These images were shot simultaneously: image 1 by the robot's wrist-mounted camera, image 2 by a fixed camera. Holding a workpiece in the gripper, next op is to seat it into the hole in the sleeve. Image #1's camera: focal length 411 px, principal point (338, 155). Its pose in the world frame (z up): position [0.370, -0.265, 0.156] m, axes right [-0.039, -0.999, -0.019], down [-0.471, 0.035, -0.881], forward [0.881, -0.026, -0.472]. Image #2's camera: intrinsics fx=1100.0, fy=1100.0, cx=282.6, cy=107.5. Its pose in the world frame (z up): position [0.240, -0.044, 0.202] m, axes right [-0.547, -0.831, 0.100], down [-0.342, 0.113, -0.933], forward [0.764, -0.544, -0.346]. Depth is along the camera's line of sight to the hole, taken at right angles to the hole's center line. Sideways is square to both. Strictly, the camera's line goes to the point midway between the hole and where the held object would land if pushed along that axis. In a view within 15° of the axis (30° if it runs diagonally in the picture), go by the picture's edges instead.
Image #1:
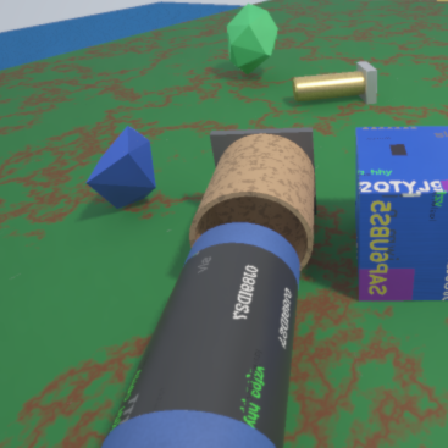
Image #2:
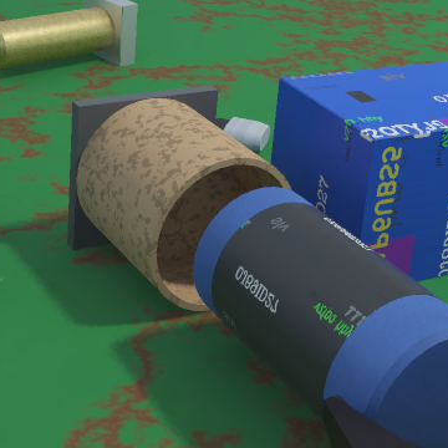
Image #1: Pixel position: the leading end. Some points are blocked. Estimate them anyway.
(245, 263)

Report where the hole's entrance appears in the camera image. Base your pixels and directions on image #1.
(251, 242)

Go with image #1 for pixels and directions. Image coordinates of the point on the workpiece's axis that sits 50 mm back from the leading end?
(217, 371)

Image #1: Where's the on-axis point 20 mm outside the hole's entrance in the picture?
(245, 273)

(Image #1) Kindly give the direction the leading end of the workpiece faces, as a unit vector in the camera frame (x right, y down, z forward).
[-0.01, -0.46, 0.89]

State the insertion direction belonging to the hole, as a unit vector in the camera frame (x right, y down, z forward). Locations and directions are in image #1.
[-0.04, -0.47, 0.88]

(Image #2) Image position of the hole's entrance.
(225, 235)

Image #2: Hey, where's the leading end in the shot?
(253, 250)

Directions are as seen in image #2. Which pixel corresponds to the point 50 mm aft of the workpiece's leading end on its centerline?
(340, 324)

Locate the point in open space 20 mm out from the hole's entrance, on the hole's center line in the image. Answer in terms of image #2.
(256, 262)

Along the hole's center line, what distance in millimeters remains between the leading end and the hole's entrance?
17.3 mm

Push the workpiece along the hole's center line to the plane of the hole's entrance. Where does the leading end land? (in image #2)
(227, 227)

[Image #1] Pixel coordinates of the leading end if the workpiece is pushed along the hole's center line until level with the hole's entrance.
(251, 237)

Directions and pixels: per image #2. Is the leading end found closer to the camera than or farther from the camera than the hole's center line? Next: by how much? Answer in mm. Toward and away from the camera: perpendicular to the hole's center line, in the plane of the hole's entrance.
Closer, 1.8 mm

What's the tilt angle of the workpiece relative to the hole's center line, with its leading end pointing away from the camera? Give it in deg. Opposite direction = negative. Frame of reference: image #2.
1

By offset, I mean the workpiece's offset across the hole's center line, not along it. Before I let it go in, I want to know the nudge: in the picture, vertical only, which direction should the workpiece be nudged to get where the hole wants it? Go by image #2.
Down

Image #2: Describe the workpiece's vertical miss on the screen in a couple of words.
Too far up
